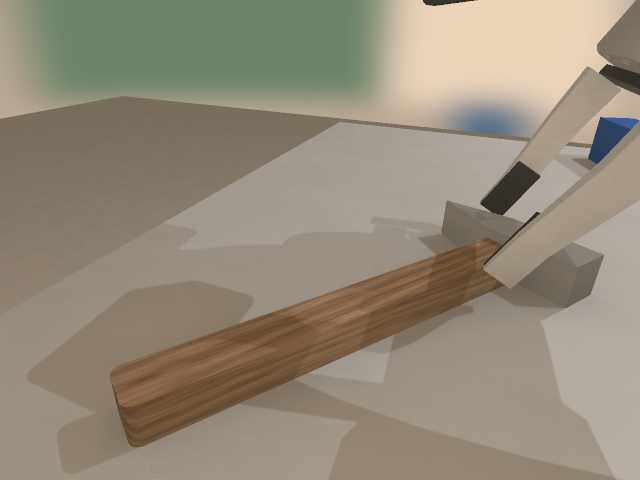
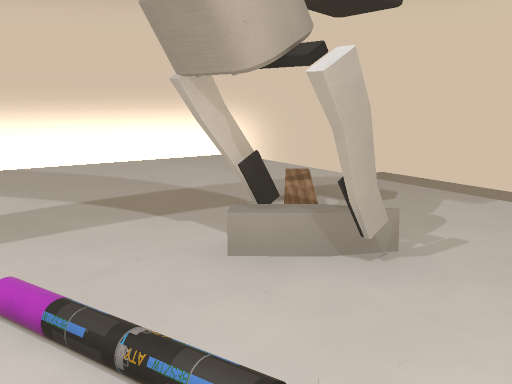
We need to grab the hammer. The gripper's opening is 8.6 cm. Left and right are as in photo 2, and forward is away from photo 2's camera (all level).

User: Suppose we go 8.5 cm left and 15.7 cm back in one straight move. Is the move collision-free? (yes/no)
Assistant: no
